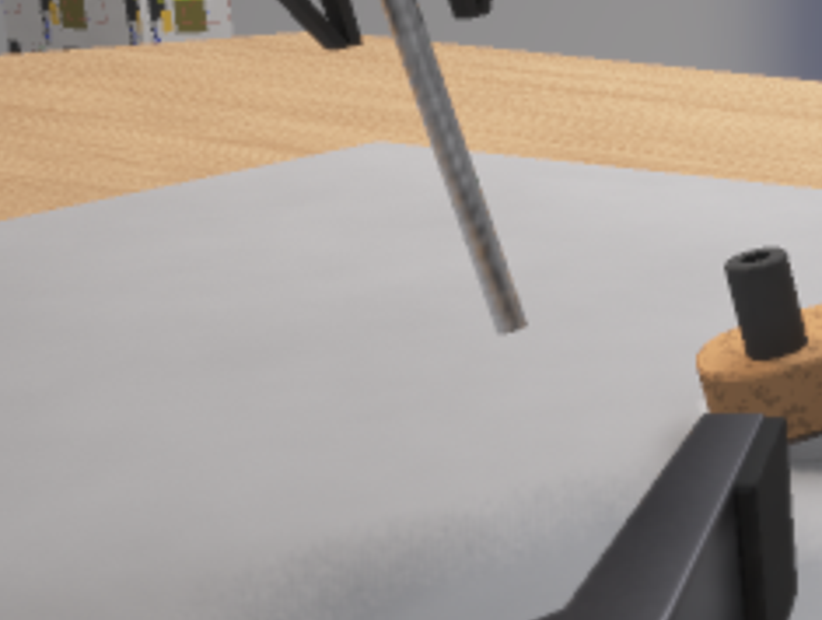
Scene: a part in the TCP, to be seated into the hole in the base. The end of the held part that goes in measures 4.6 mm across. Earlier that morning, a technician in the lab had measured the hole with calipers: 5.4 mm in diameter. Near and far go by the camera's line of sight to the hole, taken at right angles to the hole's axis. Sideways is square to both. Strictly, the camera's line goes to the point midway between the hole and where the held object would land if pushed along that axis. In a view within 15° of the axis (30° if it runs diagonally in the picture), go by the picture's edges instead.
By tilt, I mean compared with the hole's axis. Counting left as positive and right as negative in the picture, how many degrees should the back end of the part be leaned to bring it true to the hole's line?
-1.6°
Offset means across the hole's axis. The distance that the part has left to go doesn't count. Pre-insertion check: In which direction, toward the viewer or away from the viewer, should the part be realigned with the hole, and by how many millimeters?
Away from the viewer, 14.6 mm
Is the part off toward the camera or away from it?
toward
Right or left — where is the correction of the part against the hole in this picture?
Right
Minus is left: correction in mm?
38.8 mm
